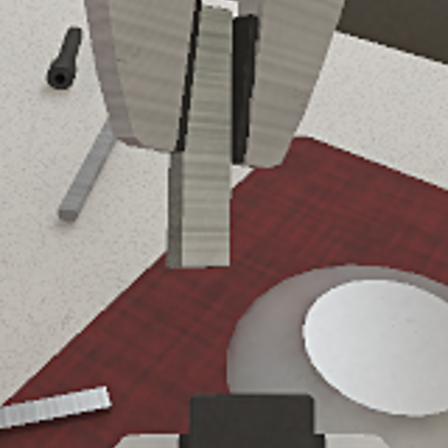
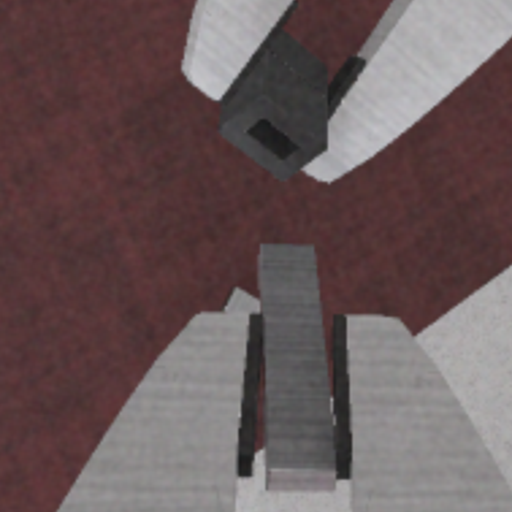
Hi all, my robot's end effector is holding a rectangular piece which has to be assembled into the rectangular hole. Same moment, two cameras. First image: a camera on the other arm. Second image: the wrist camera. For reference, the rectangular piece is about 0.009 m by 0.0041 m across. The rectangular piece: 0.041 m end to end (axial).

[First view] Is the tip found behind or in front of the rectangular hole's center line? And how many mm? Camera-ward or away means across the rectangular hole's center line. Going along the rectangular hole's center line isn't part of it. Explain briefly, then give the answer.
The first view: tip at (198, 267), rectangular hole at (251, 394)
The second view: tip at (286, 252), rectangular hole at (273, 140)
Let g be the gap along the axis, d the offset away from the first view's camera, and s the offset to the right in the first view
s ≈ -8.2 mm
In the first view it looks 18.2 mm out along the axis: 1.0 g + 0.05 d = 18.2
In the second view it looks 3.4 mm across the axis (right is positive): -0.65 d - 0.76 s = 3.4
Solving: g = 18.0 mm, d = 4.4 mm
Answer: 4.4 mm behind

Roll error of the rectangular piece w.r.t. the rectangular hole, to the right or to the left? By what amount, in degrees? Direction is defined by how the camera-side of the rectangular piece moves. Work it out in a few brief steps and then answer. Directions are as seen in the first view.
Across its tip, its midline runs from (173, 268) to (221, 267)
Matched to the rectangular hole, that would run from (168, 267) to (227, 268)
So it's rolled about 39° to the right
Answer: 39° right

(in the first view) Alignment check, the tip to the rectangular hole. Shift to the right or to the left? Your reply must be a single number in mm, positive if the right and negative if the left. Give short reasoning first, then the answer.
Tip at (198, 267), rectangular hole at (251, 394)
Gap along the axis ≈ 18.1 mm
Pushed straight in, it lands at (196, 393)
Its miss has a component of 55.9 px to the left
Scale that way ≈ 6.85 px/mm
Offset = 55.9 / 6.85 = 8.2 mm
Answer: 8.2

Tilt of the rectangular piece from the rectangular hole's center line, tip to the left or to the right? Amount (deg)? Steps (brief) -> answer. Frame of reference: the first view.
Tip at (198, 267)
30 mm back along its center line: (201, 75)
If it were straight, that would be at (201, 79)
The difference has a component of 0.3 px to the right
At about 6.16 px/mm, that's 0.3 / 6.16 = 0.0 mm
Its rear end leans asin(0.0 / 30) = 0° that way
Answer: 0°

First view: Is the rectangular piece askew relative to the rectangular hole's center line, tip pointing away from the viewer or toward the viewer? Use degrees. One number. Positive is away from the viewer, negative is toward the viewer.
7

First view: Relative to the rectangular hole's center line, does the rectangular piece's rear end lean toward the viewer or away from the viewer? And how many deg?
7° toward

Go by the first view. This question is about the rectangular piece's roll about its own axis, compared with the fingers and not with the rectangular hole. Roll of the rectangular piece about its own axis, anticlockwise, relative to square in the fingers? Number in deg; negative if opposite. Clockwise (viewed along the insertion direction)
-6
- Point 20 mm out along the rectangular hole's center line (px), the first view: (251, 252)
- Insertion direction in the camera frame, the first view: [0.00, 0.95, -0.32]
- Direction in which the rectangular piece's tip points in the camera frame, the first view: [-0.01, 0.98, -0.20]
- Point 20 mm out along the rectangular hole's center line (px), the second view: (267, 223)
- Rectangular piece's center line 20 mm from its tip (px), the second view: (292, 348)
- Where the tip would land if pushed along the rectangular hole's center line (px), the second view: (289, 177)

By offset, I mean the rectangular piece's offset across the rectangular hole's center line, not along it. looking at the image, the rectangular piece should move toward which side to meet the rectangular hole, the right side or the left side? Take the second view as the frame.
the left side

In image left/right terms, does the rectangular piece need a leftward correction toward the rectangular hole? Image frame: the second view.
Yes
